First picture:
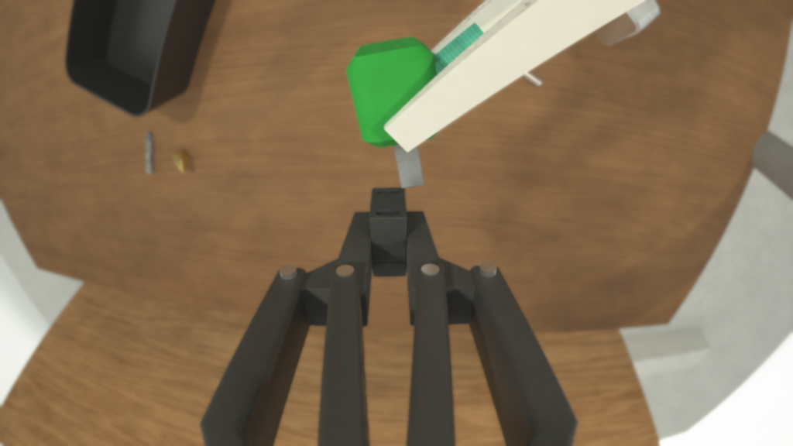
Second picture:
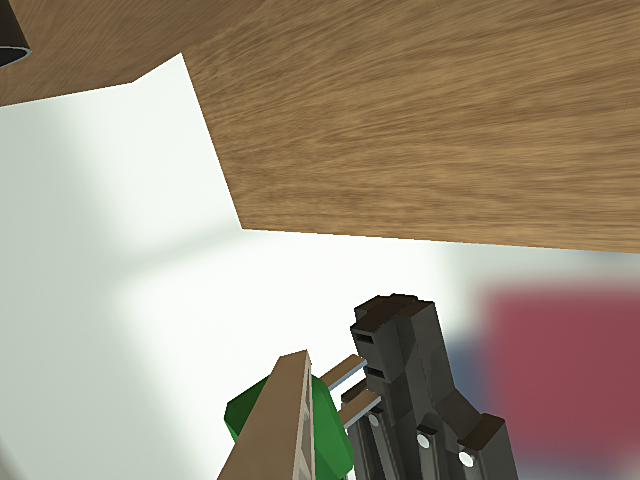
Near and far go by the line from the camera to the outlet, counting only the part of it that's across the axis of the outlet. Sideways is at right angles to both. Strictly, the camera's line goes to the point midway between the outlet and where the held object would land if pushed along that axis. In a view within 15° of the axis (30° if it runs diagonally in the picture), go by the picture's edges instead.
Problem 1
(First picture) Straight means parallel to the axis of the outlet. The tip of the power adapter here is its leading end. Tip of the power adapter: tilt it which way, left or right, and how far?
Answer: 9° to the left
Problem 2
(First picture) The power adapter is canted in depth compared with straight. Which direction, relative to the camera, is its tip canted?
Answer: Away from the camera
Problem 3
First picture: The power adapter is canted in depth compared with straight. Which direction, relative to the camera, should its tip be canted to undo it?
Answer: Toward the camera
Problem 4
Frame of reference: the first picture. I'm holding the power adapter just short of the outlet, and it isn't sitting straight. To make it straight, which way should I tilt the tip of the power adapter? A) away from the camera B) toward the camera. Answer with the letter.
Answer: B
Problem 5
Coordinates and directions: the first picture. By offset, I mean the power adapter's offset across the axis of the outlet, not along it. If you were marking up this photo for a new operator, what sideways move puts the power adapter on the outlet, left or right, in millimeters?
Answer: Left, 7.2 mm
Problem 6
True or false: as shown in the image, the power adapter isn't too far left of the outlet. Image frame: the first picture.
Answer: True
